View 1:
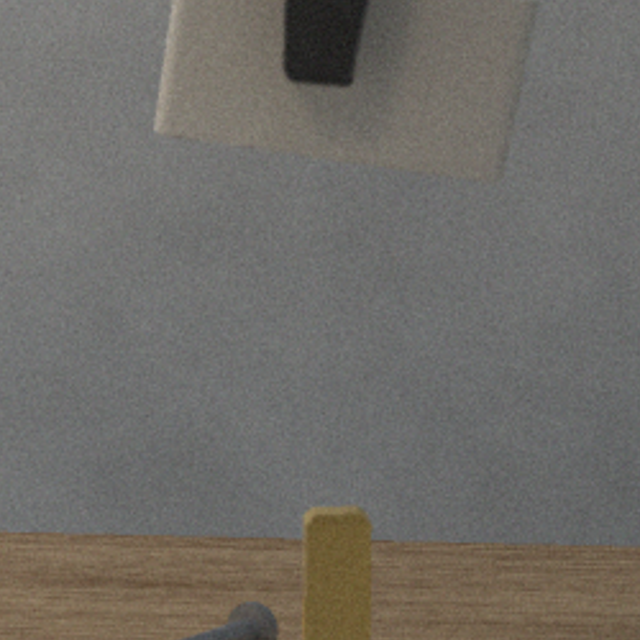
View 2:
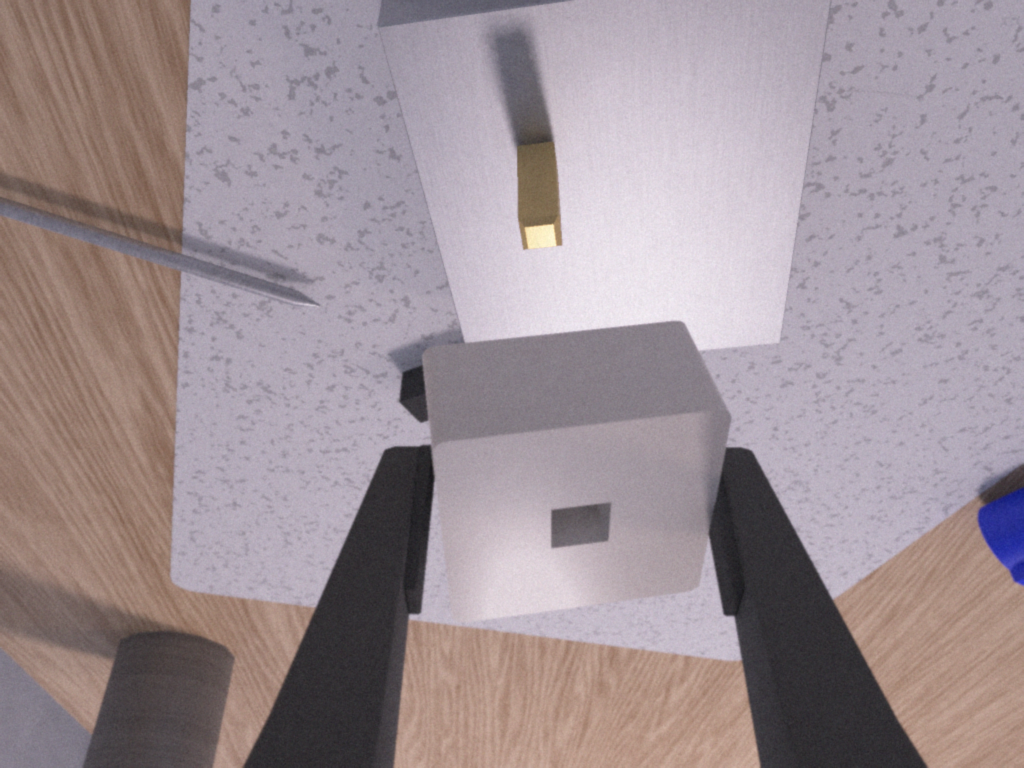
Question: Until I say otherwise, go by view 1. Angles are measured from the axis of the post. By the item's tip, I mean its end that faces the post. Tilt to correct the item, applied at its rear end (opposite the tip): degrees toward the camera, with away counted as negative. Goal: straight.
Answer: -9°
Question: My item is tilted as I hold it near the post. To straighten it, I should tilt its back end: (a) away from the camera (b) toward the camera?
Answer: a
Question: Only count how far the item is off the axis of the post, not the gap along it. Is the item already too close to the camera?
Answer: Yes
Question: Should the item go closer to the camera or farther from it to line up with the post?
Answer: Farther
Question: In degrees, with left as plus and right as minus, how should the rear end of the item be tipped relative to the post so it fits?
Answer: +9°
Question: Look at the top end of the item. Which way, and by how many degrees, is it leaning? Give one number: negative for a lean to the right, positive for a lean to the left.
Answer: -9°
